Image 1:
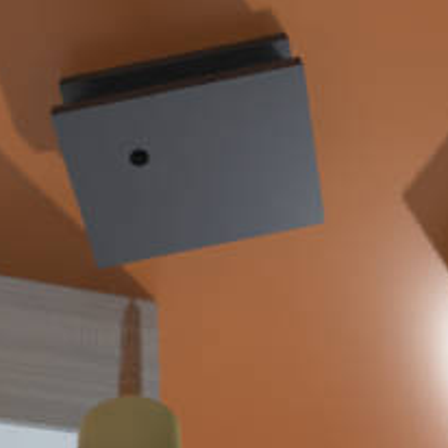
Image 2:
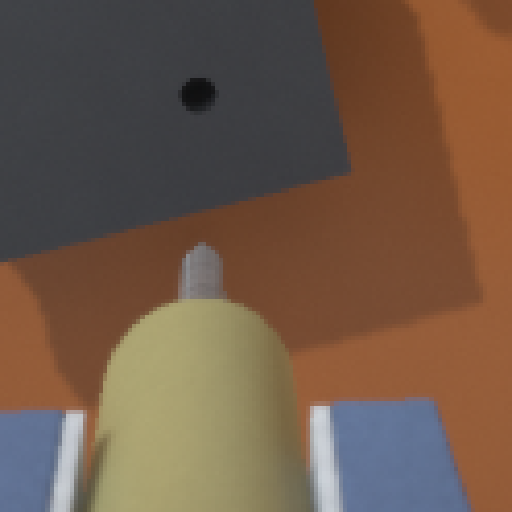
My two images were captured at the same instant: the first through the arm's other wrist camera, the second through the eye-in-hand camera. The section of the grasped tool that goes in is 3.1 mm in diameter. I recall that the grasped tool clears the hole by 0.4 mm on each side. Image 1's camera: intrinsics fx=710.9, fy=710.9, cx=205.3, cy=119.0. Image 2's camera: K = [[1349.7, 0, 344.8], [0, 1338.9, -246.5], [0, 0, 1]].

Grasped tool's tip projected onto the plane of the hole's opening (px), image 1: [135, 156]
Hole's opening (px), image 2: [198, 95]
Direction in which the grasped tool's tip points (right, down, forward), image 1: [-0.08, -0.42, 0.90]
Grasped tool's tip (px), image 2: [202, 244]
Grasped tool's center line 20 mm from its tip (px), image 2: [200, 365]
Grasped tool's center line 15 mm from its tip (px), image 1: [130, 377]
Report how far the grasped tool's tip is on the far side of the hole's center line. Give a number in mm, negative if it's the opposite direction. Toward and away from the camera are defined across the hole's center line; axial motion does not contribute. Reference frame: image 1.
-0.2
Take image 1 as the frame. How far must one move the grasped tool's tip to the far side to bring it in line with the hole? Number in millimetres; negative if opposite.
0.2
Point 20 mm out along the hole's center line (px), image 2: [195, 151]
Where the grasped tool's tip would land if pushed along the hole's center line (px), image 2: [205, 97]
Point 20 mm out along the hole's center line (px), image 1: [138, 213]
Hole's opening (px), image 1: [139, 158]
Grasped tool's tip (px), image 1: [132, 298]
